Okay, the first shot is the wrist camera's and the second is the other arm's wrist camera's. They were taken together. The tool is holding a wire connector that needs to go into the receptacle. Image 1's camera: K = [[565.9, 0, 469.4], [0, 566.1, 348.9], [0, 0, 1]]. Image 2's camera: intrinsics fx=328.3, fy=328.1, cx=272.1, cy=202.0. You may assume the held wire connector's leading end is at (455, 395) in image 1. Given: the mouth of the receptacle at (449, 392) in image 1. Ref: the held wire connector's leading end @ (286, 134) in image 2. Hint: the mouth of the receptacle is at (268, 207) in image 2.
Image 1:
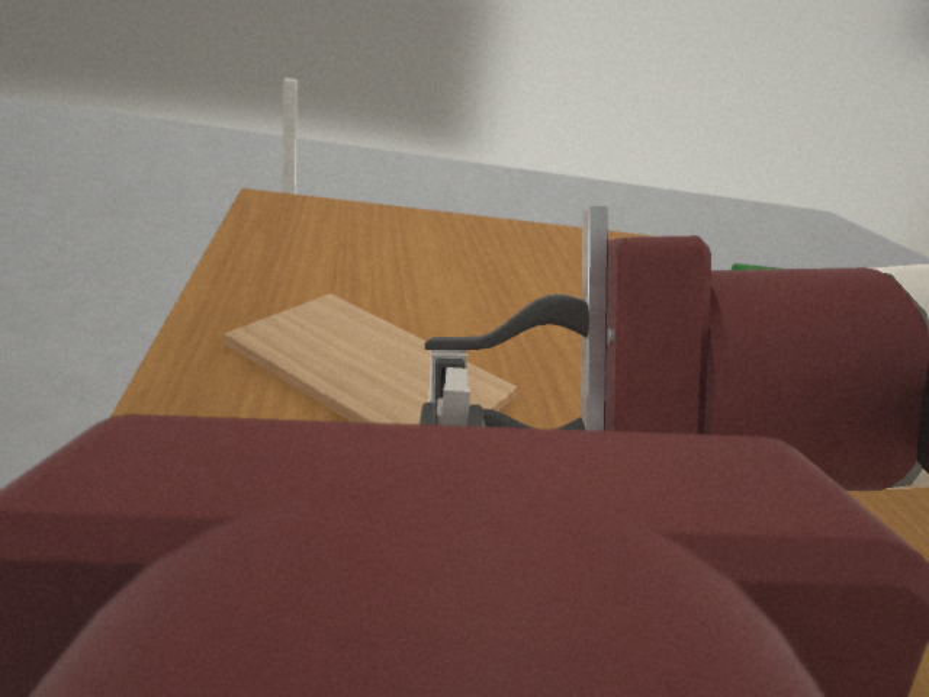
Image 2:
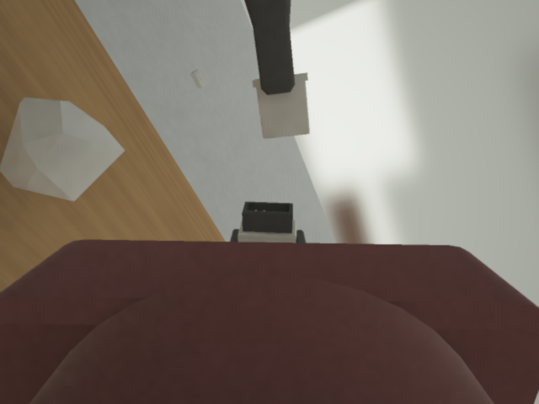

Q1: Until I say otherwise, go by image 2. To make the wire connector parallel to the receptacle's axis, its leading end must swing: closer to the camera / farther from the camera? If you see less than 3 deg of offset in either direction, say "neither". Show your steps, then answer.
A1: Leading end at (286, 134)
10 mm back along its center line: (283, 103)
If it were straight, that would be at (287, 103)
The difference has a component of 0.5 px farther from the camera
At about 0.65 px/mm, that's 0.5 / 0.65 = 0.8 mm
Its rear end leans asin(0.8 / 10) = 5° that way, so its leading end points closer to the camera
Final answer: Farther

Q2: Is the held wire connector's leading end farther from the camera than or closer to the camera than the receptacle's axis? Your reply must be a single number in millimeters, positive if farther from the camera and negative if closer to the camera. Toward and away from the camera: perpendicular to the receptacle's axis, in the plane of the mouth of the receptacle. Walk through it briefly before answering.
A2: Image 2: leading end at (286, 134), receptacle at (268, 207)
Image 1: leading end at (455, 395), receptacle at (449, 392)
Let g be the gap along the axis, d the offset away from image 2's camera, and s the offset to the right in image 2
s ≈ 5.9 mm
In image 2 it looks 23.5 mm out along the axis: 0.88 g + 0.48 d - 0.01 s = 23.5
In image 1 it looks 1.2 mm across the axis (right is positive): -0.98 d + 0.19 s = 1.2
Solving: g = 26.8 mm, d = -0.1 mm
Final answer: -0.1

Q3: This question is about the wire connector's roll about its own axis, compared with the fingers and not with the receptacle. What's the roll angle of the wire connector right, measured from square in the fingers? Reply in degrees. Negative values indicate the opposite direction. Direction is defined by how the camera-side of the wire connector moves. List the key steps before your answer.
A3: Across its leading end, its midline runs from (264, 137) to (309, 132)
Square in the fingers, that would run from (263, 137) to (309, 132)
So it's rolled about 2° left
Final answer: -2

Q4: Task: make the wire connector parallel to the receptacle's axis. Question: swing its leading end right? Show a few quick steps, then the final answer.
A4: Leading end at (286, 134)
10 mm back along its center line: (283, 103)
If it were straight, that would be at (287, 103)
The difference has a component of 4.5 px left
At about 3.22 px/mm, that's 4.5 / 3.22 = 1.4 mm
Its rear end leans asin(1.4 / 10) = 8° that way, so its leading end points right
Final answer: No
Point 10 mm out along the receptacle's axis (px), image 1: (451, 400)
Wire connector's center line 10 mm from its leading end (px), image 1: (454, 410)
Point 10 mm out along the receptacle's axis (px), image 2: (268, 182)
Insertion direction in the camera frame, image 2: [-0.01, 0.88, 0.47]
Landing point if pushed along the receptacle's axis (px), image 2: (284, 207)
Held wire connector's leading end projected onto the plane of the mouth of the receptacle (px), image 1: (449, 373)
